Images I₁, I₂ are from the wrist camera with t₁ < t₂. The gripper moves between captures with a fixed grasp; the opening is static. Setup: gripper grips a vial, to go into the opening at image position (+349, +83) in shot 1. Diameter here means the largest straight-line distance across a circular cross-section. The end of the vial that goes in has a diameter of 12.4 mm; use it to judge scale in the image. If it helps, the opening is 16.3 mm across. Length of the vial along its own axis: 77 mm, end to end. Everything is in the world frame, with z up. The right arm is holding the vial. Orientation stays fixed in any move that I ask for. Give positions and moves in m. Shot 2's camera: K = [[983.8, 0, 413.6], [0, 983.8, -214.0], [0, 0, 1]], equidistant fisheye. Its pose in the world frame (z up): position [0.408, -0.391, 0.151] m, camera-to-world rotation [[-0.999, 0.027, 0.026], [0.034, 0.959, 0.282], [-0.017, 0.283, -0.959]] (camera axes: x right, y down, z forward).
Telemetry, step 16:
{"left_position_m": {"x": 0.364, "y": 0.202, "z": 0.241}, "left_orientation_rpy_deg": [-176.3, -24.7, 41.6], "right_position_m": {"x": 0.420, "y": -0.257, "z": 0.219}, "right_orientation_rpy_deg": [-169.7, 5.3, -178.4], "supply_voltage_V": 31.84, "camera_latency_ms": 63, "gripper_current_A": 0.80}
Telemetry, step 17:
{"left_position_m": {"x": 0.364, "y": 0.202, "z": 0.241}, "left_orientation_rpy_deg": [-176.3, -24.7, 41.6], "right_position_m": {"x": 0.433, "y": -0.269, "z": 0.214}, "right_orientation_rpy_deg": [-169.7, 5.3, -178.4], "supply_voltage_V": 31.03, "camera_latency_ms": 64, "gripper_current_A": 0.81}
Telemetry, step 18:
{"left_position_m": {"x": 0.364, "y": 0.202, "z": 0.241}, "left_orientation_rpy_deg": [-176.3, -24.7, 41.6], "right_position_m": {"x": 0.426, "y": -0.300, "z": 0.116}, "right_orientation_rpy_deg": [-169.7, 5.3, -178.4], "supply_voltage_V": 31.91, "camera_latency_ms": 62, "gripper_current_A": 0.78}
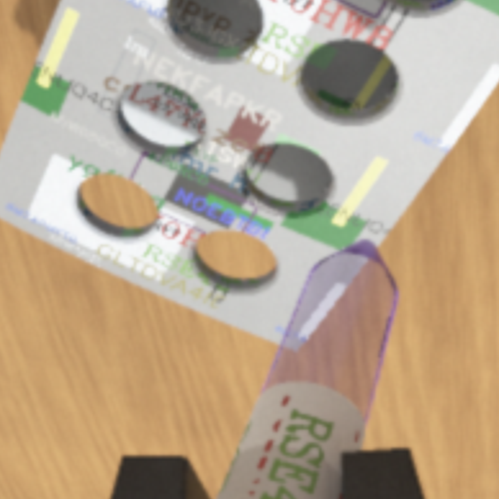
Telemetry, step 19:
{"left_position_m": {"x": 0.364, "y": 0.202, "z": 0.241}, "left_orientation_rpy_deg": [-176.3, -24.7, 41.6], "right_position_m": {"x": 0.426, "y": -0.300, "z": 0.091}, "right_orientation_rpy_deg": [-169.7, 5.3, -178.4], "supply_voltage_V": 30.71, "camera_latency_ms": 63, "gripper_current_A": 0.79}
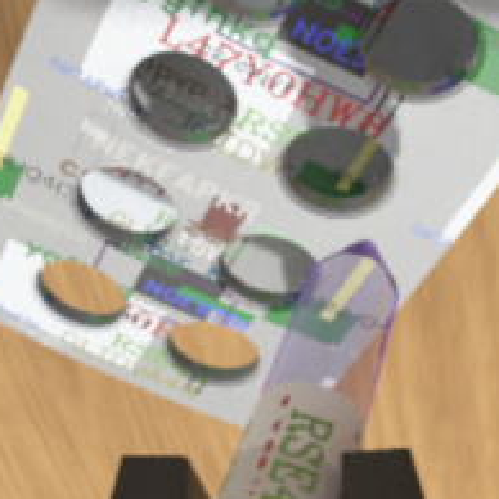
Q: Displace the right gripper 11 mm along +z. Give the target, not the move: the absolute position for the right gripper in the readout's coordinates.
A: {"x": 0.426, "y": -0.300, "z": 0.102}
